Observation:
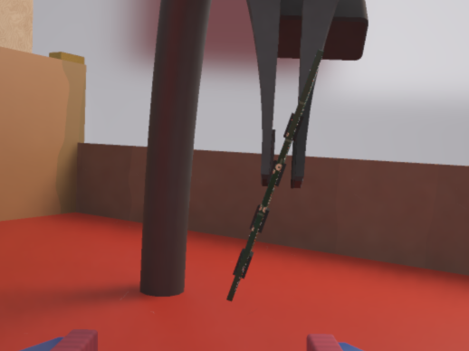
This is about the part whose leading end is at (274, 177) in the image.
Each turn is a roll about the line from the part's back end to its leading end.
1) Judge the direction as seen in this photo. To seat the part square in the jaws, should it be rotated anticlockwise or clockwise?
anticlockwise
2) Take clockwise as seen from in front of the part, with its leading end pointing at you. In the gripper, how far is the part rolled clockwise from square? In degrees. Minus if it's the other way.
+17
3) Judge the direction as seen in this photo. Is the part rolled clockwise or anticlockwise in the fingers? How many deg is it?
clockwise, 17 deg
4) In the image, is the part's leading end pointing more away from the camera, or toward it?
toward
